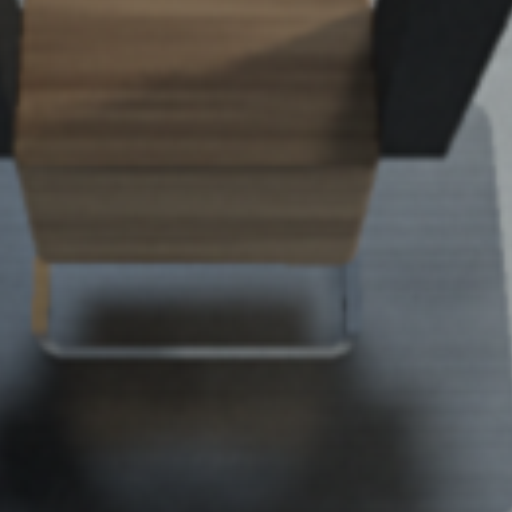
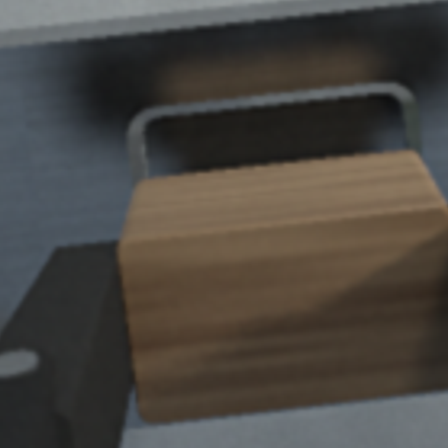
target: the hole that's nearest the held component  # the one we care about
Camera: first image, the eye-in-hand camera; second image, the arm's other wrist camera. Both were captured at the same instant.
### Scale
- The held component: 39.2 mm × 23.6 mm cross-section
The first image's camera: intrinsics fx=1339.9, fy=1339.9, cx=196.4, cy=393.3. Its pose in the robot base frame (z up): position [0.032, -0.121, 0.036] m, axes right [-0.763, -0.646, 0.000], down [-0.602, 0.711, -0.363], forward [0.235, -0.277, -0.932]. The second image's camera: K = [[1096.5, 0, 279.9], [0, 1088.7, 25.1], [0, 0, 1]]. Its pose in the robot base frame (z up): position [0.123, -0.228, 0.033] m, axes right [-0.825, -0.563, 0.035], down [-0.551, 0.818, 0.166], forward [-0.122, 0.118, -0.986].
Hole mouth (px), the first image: x=197, y=257
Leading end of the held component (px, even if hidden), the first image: x=196, y=181
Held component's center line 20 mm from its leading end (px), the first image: x=196, y=89
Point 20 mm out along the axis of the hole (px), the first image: x=197, y=185
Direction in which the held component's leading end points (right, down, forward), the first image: [-0.01, 0.36, 0.93]
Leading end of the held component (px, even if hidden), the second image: x=285, y=245
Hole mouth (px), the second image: x=279, y=187
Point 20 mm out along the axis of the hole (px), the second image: x=284, y=231
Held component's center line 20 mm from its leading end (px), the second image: x=292, y=306
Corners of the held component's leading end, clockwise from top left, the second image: x=135, y=182, x=417, y=151, x=430, y=307, x=155, y=338
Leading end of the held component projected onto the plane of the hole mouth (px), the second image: x=279, y=193
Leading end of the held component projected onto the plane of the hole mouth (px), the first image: x=196, y=264
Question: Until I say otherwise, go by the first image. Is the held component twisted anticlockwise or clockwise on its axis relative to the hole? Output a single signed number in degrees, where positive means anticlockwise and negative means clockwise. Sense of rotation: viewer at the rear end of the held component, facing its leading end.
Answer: 0
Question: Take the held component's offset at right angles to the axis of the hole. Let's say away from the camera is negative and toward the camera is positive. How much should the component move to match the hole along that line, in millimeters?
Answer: -1.0 mm
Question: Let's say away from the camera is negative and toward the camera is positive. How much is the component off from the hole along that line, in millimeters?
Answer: +1.0 mm
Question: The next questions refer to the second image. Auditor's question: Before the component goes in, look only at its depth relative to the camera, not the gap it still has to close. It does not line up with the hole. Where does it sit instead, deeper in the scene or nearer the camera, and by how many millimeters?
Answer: Deeper in the scene, 1.0 mm
